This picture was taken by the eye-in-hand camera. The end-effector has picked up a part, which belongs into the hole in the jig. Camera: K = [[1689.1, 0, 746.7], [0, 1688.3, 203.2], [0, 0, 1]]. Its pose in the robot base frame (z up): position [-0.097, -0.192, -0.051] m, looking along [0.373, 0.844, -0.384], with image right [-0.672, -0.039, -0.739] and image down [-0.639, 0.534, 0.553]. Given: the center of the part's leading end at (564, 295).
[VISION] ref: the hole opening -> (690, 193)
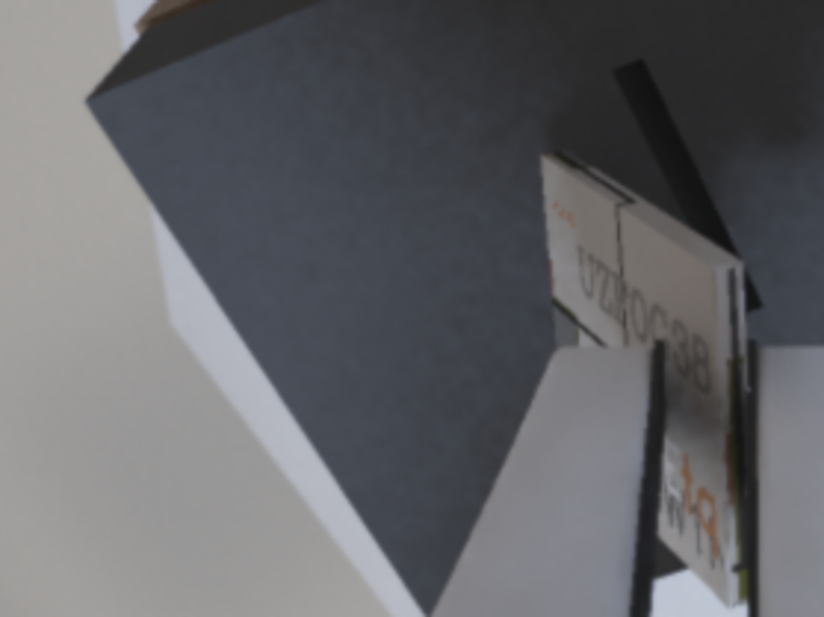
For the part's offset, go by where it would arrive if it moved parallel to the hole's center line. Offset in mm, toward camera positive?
-8 mm
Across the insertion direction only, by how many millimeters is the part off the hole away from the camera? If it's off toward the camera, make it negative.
+8 mm
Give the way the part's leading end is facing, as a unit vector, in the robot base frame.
[0.78, 0.61, -0.14]
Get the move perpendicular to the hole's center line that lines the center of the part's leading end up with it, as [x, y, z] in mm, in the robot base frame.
[-4.1, -6.2, -9.6]
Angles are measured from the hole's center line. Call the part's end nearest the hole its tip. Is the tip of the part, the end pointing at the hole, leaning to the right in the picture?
No
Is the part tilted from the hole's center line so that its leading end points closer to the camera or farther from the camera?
Farther
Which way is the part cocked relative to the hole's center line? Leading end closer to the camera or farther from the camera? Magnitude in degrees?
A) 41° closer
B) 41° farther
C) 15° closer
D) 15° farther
D
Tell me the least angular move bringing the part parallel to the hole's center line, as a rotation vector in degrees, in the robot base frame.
[-18, 22, 0]
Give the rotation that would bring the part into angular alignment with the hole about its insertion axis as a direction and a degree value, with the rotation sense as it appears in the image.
anticlockwise 23 deg
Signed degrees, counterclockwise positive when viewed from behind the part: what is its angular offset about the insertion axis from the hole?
-23
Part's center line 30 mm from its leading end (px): (723, 430)
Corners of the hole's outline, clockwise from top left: (611, 70), (642, 57), (764, 307), (734, 318)
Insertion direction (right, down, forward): [0.00, -0.46, 0.89]
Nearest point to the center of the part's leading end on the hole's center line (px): (688, 221)
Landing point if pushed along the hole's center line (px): (569, 265)
